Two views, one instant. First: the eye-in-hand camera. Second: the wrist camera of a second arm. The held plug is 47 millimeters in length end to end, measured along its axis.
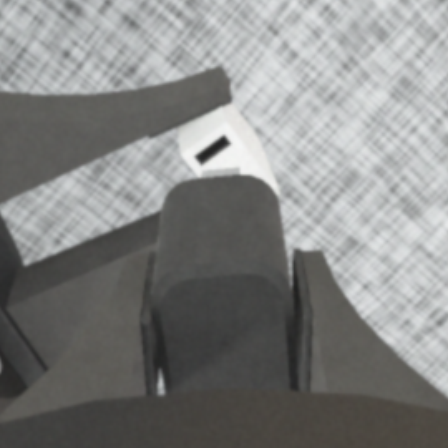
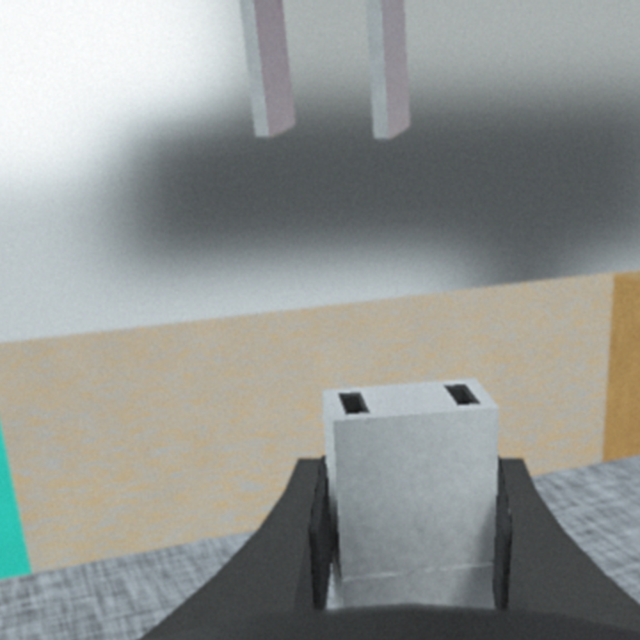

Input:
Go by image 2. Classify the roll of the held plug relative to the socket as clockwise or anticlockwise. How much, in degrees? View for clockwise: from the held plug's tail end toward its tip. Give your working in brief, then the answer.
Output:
Across its tip, its midline runs from (269, 133) to (399, 135)
Matched to the socket, that would run from (262, 140) to (402, 128)
So it's rolled about 30° clockwise
Final answer: Clockwise, 30°

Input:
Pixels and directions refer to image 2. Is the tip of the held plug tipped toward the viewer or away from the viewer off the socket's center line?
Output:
Away

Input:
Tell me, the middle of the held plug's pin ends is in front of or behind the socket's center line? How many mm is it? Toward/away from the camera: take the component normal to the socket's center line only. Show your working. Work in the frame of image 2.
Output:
Image 2: tip at (333, 134), socket at (408, 398)
Image 1: tip at (224, 207), socket at (231, 174)
Let g be the gap along the axis, d the offset away from image 2's camera, and s the offset to the right in image 2
s ≈ -7.1 mm
In image 2 it looks 26.5 mm out along the axis: 0.95 g + 0.32 d + 0.01 s = 26.5
In image 1 it looks -2.6 mm across the axis (right is positive): 0.98 d + 0.2 s = -2.6
Solving: g = 28.4 mm, d = -1.2 mm
Final answer: In front, 1.2 mm

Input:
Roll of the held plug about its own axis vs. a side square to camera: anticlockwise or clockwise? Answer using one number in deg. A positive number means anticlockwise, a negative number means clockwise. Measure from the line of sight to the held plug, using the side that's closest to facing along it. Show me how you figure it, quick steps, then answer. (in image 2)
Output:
Across its tip, its midline runs from (269, 133) to (399, 135)
Square to the camera, that would run from (262, 139) to (403, 130)
So it's rolled about 24° clockwise
Final answer: -24

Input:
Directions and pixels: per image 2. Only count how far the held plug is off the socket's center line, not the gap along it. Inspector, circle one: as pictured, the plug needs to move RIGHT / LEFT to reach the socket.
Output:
Right

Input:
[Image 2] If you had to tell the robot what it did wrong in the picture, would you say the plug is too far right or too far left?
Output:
I'd say it's too far left.

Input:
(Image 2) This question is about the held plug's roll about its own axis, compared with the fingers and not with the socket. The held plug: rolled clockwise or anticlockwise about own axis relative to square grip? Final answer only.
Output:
Anticlockwise
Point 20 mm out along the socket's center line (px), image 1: (244, 217)
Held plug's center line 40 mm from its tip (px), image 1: (227, 336)
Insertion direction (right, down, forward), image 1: [-0.11, -0.52, 0.85]
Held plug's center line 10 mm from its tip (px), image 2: (324, 23)
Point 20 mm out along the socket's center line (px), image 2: (404, 218)
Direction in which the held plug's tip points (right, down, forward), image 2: [0.05, 0.85, 0.53]
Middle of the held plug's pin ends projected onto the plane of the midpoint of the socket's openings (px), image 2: (346, 403)
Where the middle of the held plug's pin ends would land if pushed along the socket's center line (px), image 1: (209, 147)

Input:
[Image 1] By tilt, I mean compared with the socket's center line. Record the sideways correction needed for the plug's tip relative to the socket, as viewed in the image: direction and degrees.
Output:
Left, 5°

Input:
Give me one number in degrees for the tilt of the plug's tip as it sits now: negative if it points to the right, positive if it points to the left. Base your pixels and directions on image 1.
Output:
-5°
